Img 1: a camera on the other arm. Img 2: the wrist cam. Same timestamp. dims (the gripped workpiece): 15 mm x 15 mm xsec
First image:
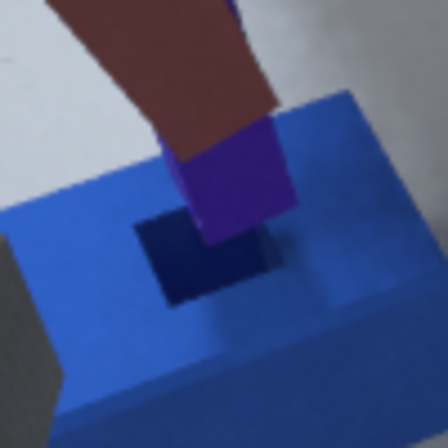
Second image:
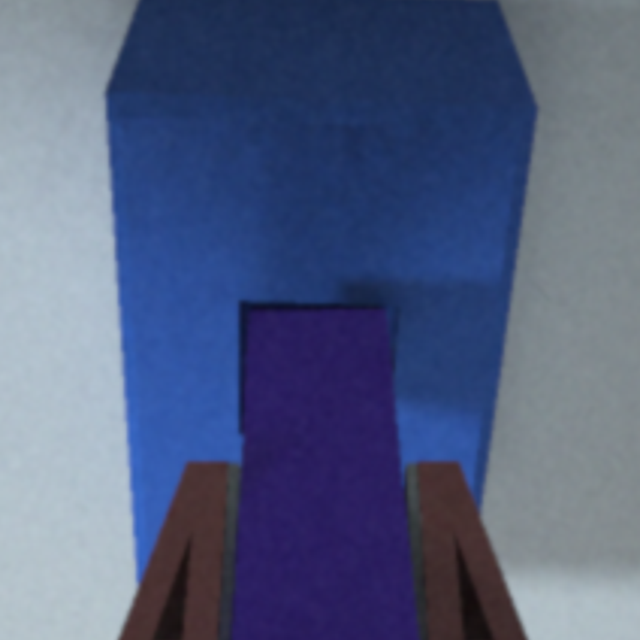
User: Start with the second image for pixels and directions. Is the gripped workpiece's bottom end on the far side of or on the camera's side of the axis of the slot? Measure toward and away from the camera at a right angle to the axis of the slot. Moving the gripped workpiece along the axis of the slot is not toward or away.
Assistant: camera's side
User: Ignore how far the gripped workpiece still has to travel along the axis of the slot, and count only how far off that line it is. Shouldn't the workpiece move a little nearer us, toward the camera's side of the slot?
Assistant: No
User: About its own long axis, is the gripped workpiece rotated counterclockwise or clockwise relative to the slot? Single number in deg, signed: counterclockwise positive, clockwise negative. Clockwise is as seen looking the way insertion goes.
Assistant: +2
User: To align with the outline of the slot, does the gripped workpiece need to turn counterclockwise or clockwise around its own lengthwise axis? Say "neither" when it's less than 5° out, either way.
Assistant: neither
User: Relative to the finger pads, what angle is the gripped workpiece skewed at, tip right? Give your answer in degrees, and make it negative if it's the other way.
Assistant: -1
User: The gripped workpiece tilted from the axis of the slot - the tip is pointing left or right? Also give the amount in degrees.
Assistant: left, 1°
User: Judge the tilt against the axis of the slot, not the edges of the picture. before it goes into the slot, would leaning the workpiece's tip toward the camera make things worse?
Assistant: yes
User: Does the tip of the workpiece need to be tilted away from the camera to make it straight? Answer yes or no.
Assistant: yes
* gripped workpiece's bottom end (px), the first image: [236, 194]
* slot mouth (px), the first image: [208, 244]
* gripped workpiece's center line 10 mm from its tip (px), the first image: [221, 152]
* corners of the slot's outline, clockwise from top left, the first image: [131, 224], [245, 184], [286, 265], [169, 309]
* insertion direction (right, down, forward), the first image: [-0.01, 0.61, 0.79]
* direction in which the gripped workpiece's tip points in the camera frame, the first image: [0.03, 0.58, 0.82]
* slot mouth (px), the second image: [316, 372]
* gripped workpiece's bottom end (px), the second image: [317, 366]
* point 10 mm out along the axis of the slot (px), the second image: [316, 418]
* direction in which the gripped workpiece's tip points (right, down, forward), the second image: [-0.02, -0.65, 0.76]
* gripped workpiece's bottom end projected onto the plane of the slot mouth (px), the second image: [317, 327]
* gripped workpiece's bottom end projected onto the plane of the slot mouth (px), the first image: [246, 230]
